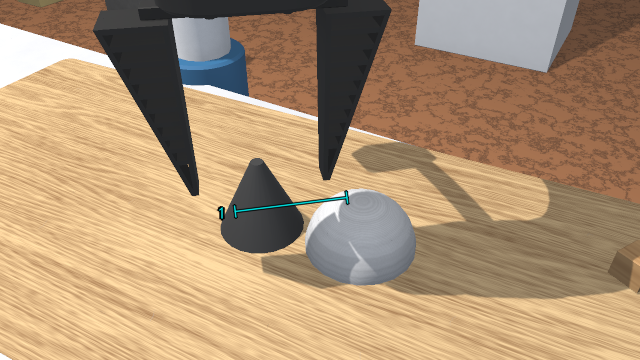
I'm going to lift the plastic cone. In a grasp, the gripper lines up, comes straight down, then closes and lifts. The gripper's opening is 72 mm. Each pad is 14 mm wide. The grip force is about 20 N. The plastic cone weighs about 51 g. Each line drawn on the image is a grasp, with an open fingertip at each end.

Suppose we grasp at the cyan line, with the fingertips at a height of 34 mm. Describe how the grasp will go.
A finger hits the dome on the way in.
